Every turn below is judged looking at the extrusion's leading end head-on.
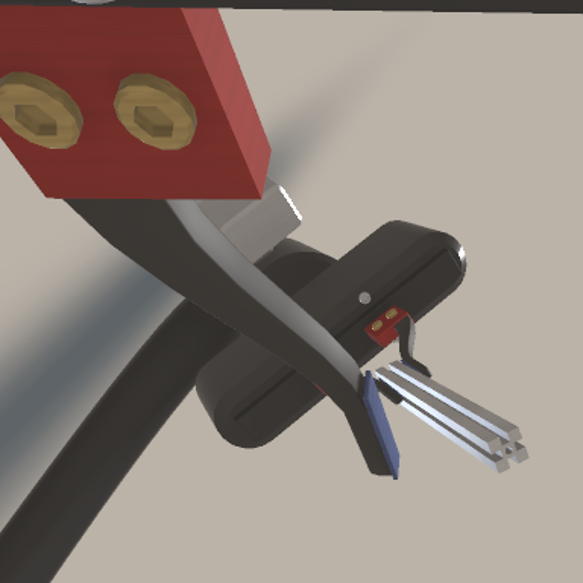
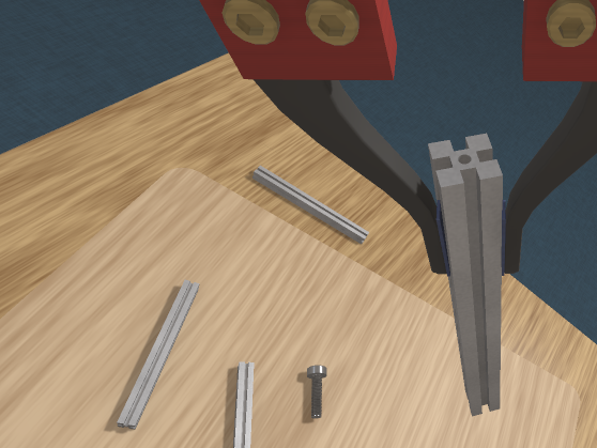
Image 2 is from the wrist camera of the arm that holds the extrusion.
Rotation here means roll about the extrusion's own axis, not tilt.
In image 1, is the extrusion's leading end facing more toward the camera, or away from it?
Toward

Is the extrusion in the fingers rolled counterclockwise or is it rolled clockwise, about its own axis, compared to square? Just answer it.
Clockwise
